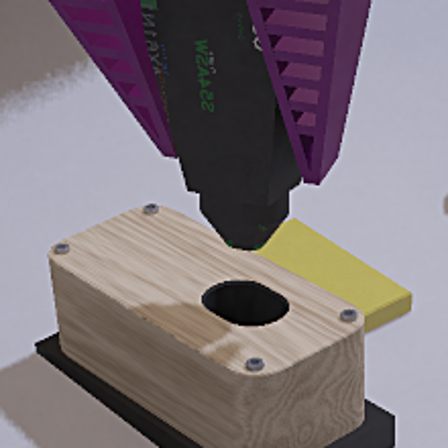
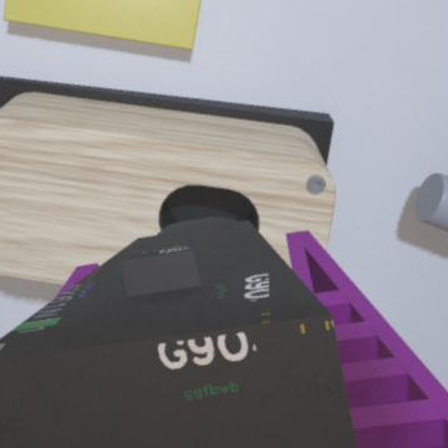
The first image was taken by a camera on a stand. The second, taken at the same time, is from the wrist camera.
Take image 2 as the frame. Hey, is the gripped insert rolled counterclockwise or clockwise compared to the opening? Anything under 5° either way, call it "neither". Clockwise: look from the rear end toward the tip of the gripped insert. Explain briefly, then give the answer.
Across its tip, its midline runs from (183,244) to (226,238)
Matched to the opening, that would run from (183,238) to (226,245)
So it's rolled about 19° counterclockwise
Final answer: counterclockwise

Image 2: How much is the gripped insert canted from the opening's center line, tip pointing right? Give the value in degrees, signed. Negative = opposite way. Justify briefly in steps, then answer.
Tip at (205,241)
50 mm back along its center line: (185,357)
If it were straight, that would be at (200,384)
The difference has a component of 15.0 px left
At about 6.61 px/mm, that's 15.0 / 6.61 = 2.3 mm
Its rear end leans asin(2.3 / 50) = 3° that way, so its tip points right
Final answer: 3

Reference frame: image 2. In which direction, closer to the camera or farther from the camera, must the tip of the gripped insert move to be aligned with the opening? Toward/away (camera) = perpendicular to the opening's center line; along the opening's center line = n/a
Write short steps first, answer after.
Image 2: tip at (205,241), opening at (208,221)
Image 1: tip at (245,244), opening at (245,302)
Let g be the gap along the axis, d the offset away from image 2's camera, and s the offset to the right in image 2
s ≈ -0.7 mm
In image 2 it looks 4.5 mm out along the axis: 0.4 g + 0.92 d + 0.01 s = 4.5
In image 1 it looks 14.6 mm out along the axis: 0.86 g - 0.36 d - 0.37 s = 14.6
Solving: g = 15.8 mm, d = -2.0 mm
Final answer: farther

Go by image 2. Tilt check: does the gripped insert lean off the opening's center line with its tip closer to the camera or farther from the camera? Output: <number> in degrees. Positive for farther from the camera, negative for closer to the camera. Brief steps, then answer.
Tip at (205,241)
50 mm back along its center line: (185,357)
If it were straight, that would be at (200,384)
The difference has a component of 24.8 px closer to the camera
At about 5.91 px/mm, that's 24.8 / 5.91 = 4.2 mm
Its rear end leans asin(4.2 / 50) = 5° that way, so its tip points farther from the camera
Final answer: 5

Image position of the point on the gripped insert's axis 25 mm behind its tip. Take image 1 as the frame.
(242,149)

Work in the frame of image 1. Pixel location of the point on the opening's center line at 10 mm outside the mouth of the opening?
(243,268)

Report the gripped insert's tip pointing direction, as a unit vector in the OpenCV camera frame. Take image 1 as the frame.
[0.05, 0.84, 0.54]

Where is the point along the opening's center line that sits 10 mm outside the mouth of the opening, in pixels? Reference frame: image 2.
(208,238)

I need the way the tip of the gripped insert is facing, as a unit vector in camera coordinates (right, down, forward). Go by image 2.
[0.12, -0.11, 0.99]

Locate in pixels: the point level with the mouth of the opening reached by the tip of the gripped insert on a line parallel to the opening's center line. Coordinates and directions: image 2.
(206,213)

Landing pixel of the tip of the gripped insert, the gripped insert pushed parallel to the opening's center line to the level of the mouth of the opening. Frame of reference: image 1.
(248,298)

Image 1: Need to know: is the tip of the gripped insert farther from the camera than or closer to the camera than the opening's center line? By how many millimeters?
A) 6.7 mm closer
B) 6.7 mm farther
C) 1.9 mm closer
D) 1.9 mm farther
D

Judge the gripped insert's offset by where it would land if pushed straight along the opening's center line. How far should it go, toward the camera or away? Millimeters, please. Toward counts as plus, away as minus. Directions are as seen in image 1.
+1.9 mm
